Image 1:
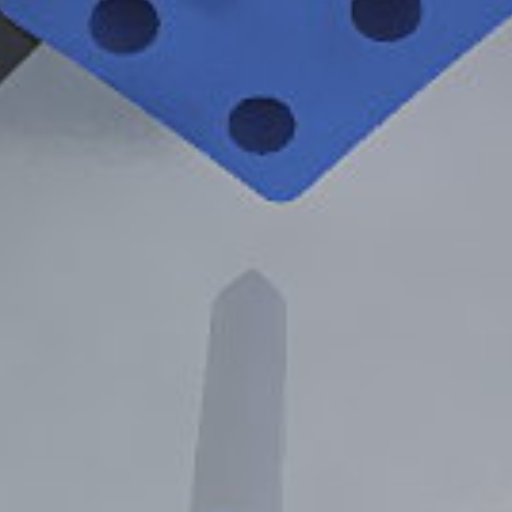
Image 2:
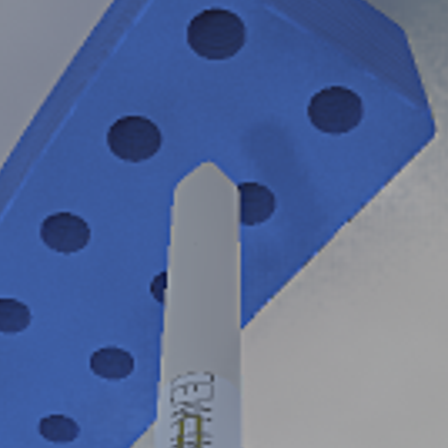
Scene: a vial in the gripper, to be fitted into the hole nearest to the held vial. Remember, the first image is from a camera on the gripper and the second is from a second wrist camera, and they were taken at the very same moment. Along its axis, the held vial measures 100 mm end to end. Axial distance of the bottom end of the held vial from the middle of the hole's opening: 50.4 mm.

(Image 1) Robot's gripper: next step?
It's lined up and straight, so guide it straight in.

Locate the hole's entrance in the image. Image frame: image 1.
(261, 125)

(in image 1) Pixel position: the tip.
(252, 276)

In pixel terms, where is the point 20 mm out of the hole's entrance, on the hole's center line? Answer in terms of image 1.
(258, 176)

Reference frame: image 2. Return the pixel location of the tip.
(207, 168)

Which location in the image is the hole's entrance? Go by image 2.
(216, 34)

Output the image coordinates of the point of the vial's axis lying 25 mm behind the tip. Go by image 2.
(204, 268)

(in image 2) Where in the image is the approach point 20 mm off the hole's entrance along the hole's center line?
(213, 79)

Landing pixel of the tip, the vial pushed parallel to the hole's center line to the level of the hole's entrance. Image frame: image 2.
(216, 35)

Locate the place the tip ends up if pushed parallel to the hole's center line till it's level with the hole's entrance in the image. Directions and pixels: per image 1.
(261, 125)
